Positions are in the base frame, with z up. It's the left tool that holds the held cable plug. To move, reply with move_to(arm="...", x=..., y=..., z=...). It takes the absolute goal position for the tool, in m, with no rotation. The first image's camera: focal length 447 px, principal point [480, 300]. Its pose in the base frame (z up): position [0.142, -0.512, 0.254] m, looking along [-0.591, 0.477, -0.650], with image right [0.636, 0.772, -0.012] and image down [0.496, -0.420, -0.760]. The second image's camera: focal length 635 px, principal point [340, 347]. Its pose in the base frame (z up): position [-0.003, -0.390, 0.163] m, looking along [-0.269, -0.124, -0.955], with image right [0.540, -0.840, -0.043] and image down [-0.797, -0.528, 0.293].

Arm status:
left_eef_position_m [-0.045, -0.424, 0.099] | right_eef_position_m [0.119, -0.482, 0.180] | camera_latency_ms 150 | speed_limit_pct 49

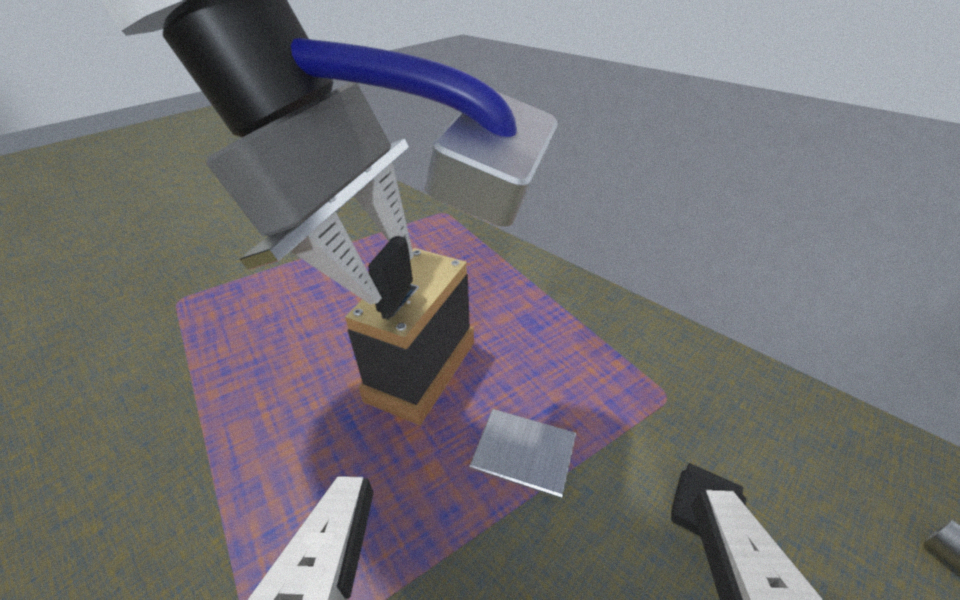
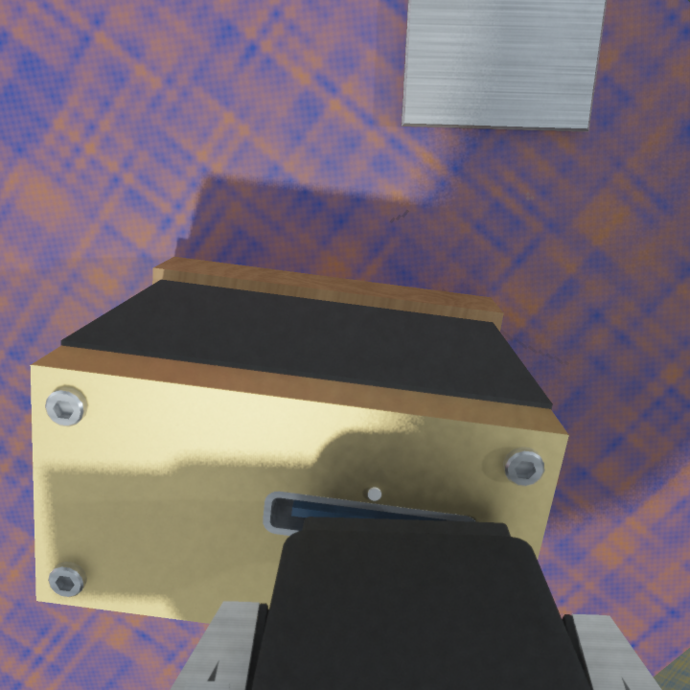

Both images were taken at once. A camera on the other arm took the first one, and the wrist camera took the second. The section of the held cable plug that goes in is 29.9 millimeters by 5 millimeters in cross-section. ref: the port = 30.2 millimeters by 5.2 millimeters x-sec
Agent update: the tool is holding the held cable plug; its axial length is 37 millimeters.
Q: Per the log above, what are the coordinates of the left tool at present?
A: [-0.045, -0.424, 0.099]

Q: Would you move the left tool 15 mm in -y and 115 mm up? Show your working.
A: Now at [-0.045, -0.424, 0.099]
Move by [0.000, -0.015, 0.115]
x: -0.045 + 0.000 = -0.045
y: -0.424 - 0.015 = -0.439
z: 0.099 + 0.115 = 0.214
Answer: move_to(arm="left", x=-0.045, y=-0.439, z=0.214)

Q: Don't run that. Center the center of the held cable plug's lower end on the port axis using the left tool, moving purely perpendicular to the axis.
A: move_to(arm="left", x=-0.048, y=-0.420, z=0.099)
